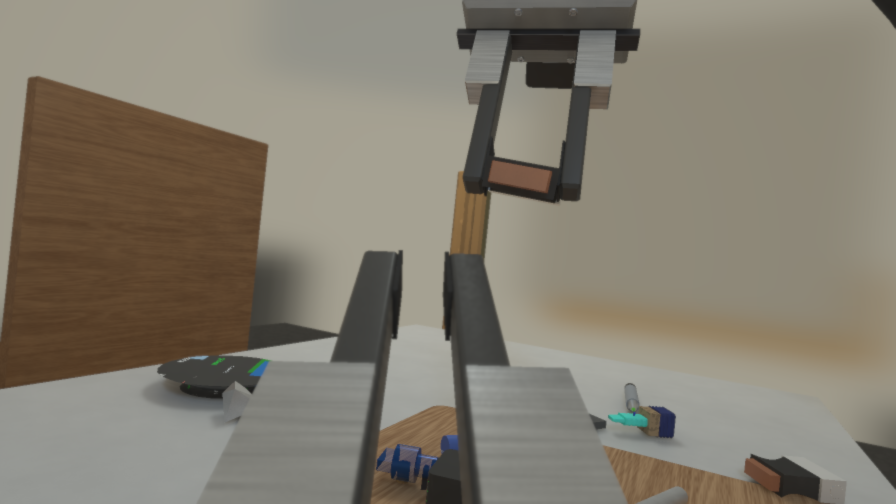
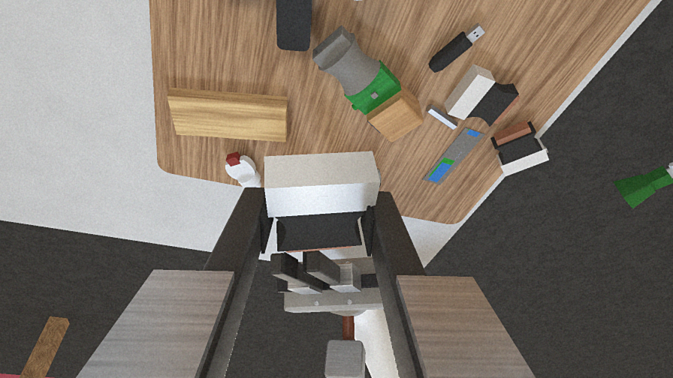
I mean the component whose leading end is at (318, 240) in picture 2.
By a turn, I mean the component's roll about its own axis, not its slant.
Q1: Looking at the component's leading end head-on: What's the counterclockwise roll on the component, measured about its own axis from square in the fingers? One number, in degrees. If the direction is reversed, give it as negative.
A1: -7
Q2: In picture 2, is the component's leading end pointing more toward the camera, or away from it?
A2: away
